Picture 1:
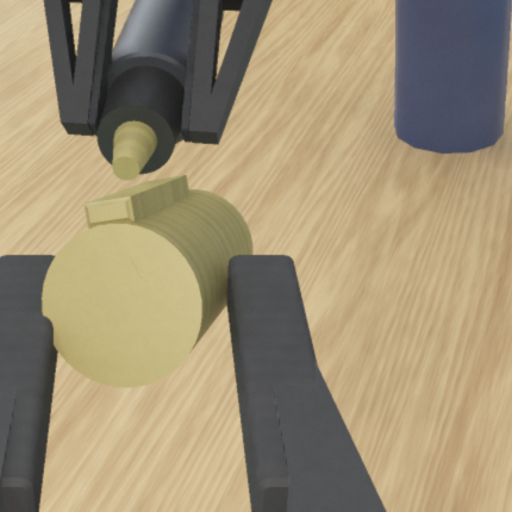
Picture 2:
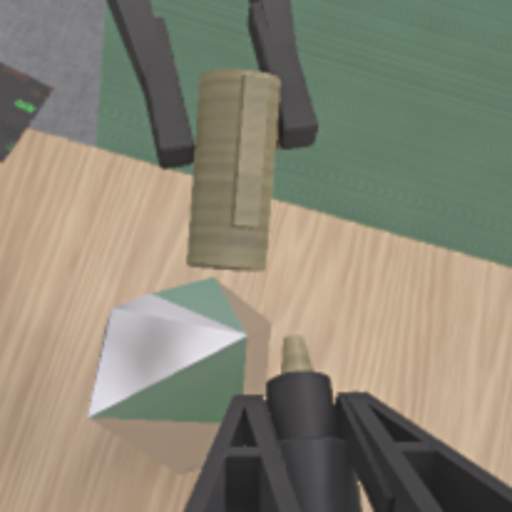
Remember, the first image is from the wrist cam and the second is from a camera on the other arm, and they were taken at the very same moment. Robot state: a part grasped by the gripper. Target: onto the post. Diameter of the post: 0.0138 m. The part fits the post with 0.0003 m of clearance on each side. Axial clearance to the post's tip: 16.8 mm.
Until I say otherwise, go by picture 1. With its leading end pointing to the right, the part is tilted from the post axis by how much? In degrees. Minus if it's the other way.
11

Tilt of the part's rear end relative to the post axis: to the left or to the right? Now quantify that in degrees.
11 degrees left

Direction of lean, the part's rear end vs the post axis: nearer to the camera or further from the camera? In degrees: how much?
24 degrees nearer

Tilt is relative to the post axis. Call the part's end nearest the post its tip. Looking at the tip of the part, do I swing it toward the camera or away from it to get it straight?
Toward
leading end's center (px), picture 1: (193, 248)
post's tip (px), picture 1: (125, 168)
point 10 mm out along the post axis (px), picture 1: (114, 203)
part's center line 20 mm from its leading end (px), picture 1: (160, 274)
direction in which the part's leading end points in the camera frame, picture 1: [0.24, -0.06, 0.97]
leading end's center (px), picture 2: (226, 268)
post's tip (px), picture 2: (293, 339)
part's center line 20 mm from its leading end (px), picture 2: (233, 169)
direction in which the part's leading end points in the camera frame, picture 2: [-0.07, 1.00, 0.04]
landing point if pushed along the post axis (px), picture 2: (231, 344)
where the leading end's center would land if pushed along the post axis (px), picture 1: (205, 185)
